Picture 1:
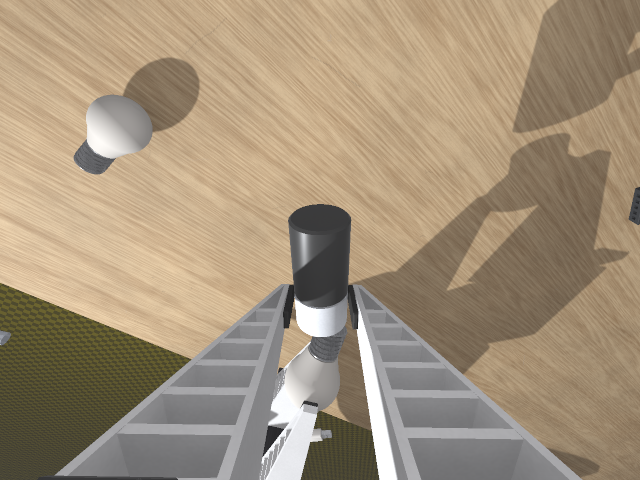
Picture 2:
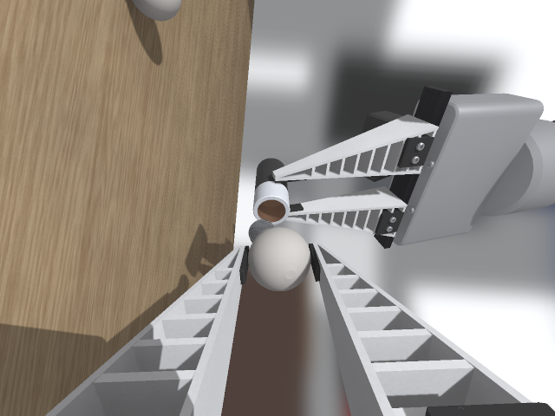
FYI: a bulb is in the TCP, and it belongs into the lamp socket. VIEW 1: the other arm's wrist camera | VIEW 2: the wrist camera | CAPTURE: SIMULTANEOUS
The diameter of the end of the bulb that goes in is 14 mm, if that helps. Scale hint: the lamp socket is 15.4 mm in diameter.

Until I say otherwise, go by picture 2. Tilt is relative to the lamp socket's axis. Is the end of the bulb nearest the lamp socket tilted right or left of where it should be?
left

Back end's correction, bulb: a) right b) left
b

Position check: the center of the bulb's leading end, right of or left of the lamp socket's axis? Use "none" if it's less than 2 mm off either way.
left

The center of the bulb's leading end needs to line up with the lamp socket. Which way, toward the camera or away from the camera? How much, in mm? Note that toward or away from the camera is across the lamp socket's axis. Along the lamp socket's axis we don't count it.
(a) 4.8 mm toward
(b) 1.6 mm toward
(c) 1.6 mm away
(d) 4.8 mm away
a

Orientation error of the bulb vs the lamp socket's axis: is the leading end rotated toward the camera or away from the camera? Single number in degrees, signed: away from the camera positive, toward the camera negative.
20
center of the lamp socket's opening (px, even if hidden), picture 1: (321, 317)
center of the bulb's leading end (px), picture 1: (332, 325)
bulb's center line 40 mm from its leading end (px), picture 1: (305, 397)
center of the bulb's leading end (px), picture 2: (261, 231)
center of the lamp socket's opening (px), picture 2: (271, 211)
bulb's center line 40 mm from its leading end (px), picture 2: (288, 271)
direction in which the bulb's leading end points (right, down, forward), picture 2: [-0.31, -0.29, 0.91]
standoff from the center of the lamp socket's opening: 10.9 mm
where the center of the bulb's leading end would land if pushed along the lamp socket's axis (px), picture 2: (261, 218)
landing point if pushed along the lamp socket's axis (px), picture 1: (333, 307)
